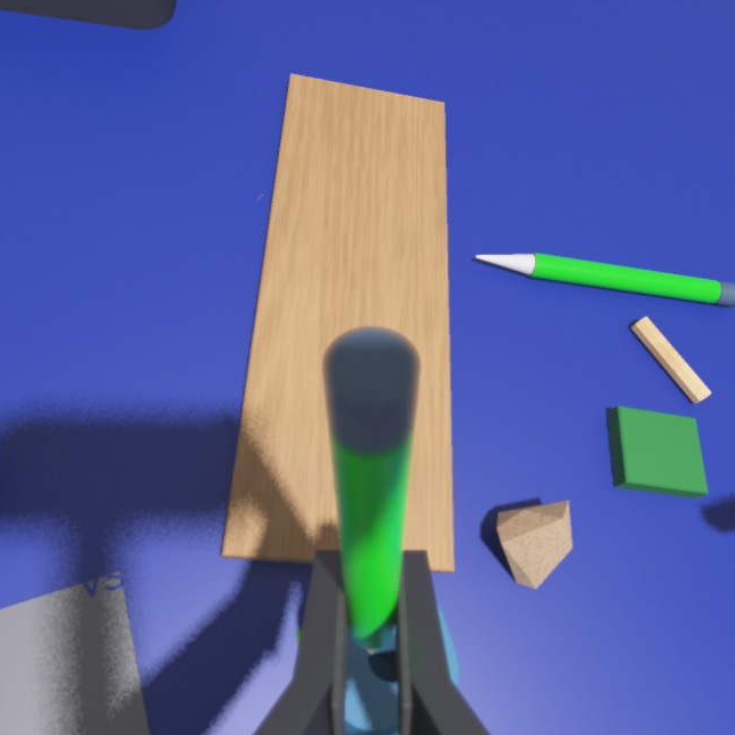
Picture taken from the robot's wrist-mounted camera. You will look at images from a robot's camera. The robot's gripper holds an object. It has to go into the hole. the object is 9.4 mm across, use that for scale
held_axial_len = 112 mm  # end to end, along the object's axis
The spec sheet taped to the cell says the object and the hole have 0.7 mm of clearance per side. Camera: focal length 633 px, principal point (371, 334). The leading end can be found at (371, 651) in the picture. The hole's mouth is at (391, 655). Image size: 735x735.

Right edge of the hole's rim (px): (413, 656)
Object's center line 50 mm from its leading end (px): (371, 578)
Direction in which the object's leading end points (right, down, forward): [0.00, 0.64, 0.77]
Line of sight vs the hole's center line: 16°
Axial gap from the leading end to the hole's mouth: 3 mm
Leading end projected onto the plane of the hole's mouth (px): (369, 654)
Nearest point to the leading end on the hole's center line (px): (392, 653)
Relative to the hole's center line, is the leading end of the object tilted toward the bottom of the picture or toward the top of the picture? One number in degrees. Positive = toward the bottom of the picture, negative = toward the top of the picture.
0
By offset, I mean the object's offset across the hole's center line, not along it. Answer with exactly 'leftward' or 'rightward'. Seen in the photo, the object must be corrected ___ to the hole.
rightward
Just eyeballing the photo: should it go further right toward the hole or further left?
It should go further right.
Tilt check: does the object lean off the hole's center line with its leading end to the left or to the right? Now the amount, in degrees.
Right, 8°
